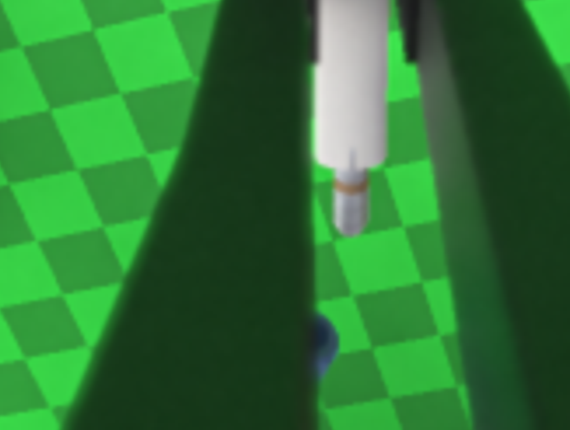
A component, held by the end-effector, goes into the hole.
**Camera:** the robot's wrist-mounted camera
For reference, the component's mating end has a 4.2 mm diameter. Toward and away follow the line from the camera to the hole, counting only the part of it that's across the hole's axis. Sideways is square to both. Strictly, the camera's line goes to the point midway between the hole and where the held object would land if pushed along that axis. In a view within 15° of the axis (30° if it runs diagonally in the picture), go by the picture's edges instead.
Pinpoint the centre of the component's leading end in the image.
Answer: [350, 229]
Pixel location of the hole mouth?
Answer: [311, 331]
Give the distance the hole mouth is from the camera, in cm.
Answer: 14.3 cm
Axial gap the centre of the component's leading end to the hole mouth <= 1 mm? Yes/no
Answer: no
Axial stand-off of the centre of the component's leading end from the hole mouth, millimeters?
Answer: 4.5 mm
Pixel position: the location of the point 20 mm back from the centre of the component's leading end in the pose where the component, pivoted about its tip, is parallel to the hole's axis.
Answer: [422, 110]
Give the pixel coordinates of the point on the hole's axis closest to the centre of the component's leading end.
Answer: [327, 305]
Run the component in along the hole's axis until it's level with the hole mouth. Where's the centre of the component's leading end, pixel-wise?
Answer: [335, 254]
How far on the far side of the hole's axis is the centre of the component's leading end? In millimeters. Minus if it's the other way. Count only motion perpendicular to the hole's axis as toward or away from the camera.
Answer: +12.9
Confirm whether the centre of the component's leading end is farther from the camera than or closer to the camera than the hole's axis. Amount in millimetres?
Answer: 12.9 mm farther
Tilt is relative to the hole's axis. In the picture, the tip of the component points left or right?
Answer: right
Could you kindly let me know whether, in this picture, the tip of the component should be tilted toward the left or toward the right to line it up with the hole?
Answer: The tip should be tilted toward the left.
